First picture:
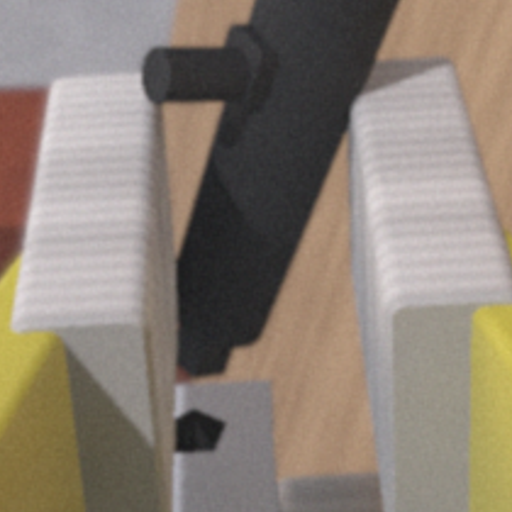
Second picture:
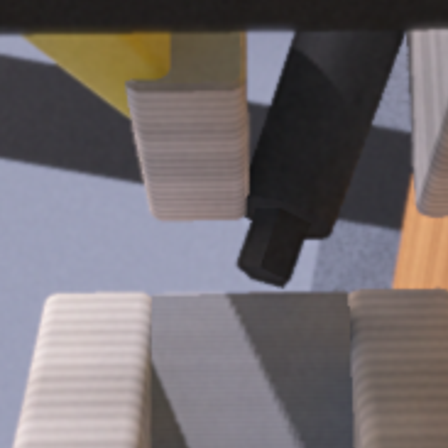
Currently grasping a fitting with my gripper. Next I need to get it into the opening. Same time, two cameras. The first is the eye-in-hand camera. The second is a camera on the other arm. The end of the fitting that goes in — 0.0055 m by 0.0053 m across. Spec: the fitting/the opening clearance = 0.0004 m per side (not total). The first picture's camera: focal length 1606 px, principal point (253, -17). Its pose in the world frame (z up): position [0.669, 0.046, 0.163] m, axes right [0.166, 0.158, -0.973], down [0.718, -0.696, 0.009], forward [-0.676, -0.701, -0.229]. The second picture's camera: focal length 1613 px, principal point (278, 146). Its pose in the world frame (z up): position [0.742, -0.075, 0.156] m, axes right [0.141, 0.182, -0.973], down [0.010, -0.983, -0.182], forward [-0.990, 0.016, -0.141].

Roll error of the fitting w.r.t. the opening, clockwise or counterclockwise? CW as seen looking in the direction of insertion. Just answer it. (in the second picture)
counterclockwise
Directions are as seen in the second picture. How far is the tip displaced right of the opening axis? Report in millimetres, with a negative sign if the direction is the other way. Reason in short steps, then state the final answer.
Tip at (263, 276), opening at (256, 332)
Gap along the axis ≈ 6.0 mm
Pushed straight in, it lands at (264, 339)
Its miss has a component of 8.0 px right
Scale that way ≈ 10.92 px/mm
Offset = 8.0 / 10.92 = 0.7 mm
=> 0.7
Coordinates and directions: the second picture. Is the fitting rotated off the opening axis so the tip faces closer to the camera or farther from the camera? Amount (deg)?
1° closer
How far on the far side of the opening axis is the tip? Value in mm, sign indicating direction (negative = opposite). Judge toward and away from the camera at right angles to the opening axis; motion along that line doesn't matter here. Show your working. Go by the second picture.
The second picture: tip at (263, 276), opening at (256, 332)
The first picture: tip at (197, 361), opening at (193, 432)
Let g be the gap along the axis, d the offset away from the second picture's camera, and s the offset to the right in the second picture
s ≈ 0.7 mm
In the second picture it looks 5.2 mm out along the axis: 0.97 g - 0.23 d = 5.2
In the first picture it looks 6.3 mm out along the axis: 0.75 g + 0.66 d - 0.05 s = 6.3
Solving: g = 6.0 mm, d = 2.8 mm
=> 2.8
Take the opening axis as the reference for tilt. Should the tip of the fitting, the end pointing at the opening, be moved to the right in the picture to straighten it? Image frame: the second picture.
Yes
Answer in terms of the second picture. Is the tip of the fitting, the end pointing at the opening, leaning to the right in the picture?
No
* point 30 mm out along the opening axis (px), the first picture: (170, 160)
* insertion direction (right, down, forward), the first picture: [0.05, 0.90, 0.44]
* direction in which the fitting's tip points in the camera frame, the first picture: [-0.29, 0.87, 0.41]
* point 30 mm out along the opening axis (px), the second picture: (252, 30)
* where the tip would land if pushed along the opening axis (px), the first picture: (201, 411)
